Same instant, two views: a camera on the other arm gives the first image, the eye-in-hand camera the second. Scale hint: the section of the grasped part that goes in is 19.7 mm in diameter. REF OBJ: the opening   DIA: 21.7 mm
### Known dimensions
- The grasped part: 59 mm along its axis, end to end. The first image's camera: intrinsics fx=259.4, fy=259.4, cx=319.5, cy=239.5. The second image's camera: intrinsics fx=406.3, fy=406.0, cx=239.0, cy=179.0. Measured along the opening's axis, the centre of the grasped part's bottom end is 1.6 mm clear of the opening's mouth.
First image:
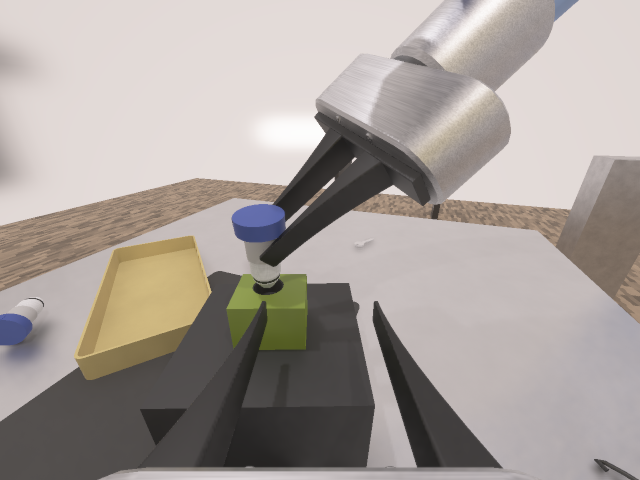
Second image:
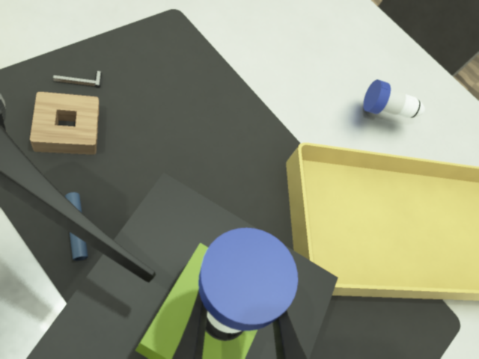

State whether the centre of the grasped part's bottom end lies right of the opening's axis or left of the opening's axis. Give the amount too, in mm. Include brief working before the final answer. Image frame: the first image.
Leading end at (267, 283), opening at (268, 285)
Gap along the axis ≈ 1.6 mm
Pushed straight in, it lands at (268, 285)
Its miss has a component of 0.2 px left
Scale that way ≈ 1.34 px/mm
Offset = 0.2 / 1.34 = 0.1 mm
=> Left, 0.1 mm
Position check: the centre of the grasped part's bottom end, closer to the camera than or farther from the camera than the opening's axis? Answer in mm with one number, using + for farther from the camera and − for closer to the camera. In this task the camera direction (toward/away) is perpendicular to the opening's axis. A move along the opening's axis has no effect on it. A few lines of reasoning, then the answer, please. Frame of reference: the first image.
The first image: leading end at (267, 283), opening at (268, 285)
The second image: leading end at (226, 313), opening at (224, 313)
Let g be the gap along the axis, d the offset away from the first image's camera, and s the offset to the right in the first image
s ≈ -0.1 mm
In the first image it looks 1.6 mm out along the axis: 0.83 g + 0.55 d = 1.6
In the second image it looks 0.2 mm across the axis (down is positive): 0.75 d + 0.66 s = 0.2
Solving: g = 1.7 mm, d = 0.4 mm
=> 0.4
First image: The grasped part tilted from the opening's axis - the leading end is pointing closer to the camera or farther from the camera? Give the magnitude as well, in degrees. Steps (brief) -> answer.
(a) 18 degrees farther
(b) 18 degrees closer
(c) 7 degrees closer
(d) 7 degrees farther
Leading end at (267, 283)
50 mm back along its center line: (260, 226)
If it were straight, that would be at (262, 222)
The difference has a component of 3.3 px closer to the camera
At about 0.52 px/mm, that's 3.3 / 0.52 = 6.3 mm
Its tail end leans asin(6.3 / 50) = 7° that way, so its leading end points farther from the camera
=> d
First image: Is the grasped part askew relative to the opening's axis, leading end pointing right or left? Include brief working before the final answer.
Leading end at (267, 283)
50 mm back along its center line: (260, 226)
If it were straight, that would be at (262, 222)
The difference has a component of 2.3 px left
At about 1.52 px/mm, that's 2.3 / 1.52 = 1.5 mm
Its tail end leans asin(1.5 / 50) = 2° that way, so its leading end points right
=> Right
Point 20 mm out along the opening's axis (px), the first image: (266, 262)
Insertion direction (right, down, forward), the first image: [0.00, 0.91, 0.41]
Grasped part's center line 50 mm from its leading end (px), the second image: (245, 280)
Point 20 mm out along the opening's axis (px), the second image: (236, 306)
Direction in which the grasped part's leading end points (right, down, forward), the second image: [-0.16, 0.51, 0.84]
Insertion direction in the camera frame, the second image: [-0.28, 0.45, 0.85]
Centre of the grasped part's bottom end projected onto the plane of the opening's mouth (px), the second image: (225, 313)
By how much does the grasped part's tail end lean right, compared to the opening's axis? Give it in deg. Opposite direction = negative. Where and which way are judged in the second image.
-7
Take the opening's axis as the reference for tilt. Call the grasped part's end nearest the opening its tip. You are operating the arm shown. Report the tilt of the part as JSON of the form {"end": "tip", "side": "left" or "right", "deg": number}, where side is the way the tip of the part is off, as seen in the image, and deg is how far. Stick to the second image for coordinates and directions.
{"end": "tip", "side": "right", "deg": 7}
